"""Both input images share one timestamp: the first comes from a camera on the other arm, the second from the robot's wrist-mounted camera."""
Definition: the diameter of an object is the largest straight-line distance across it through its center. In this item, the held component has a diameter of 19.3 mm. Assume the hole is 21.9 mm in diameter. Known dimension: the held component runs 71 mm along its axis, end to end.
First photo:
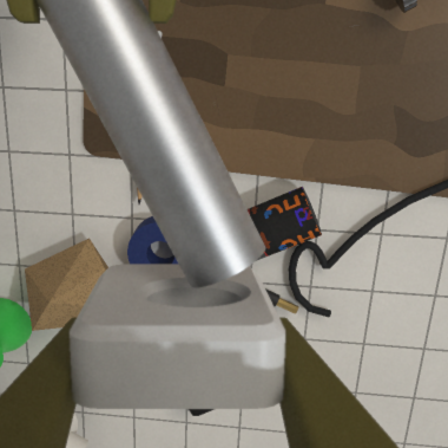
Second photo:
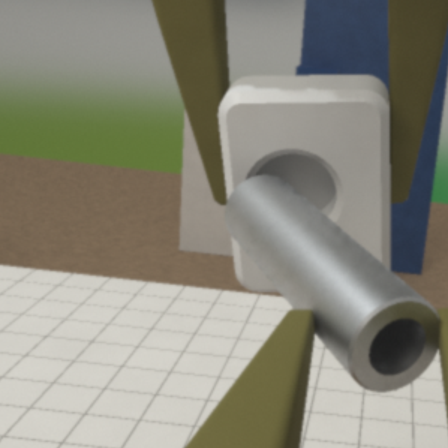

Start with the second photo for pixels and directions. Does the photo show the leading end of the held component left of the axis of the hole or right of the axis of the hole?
Left
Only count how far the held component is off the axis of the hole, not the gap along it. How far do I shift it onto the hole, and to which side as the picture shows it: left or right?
7 mm to the right
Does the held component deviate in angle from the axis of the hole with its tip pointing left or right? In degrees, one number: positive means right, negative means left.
-26
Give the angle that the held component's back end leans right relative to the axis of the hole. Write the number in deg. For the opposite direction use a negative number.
+26
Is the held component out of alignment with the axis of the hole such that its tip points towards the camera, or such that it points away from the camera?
Away
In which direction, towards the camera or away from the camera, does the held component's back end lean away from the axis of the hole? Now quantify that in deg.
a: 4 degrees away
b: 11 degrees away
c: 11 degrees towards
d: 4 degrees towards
c
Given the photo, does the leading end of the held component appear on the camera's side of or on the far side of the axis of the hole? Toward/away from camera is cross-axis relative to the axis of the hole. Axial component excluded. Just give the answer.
Far side
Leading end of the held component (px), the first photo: (227, 265)
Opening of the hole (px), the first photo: (194, 290)
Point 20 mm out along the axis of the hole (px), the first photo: (194, 203)
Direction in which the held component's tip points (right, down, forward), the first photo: [0.46, 0.86, 0.23]
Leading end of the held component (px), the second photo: (261, 211)
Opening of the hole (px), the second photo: (293, 196)
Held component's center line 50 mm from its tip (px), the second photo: (347, 296)
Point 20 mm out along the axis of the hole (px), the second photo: (285, 231)
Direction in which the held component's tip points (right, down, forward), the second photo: [-0.46, -0.38, 0.81]
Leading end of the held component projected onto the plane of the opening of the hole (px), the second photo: (264, 202)
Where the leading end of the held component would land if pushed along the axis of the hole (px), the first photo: (227, 289)
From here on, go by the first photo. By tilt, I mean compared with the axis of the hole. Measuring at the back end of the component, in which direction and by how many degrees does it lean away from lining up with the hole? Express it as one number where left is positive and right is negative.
+27°
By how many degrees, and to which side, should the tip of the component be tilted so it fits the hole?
27° to the left
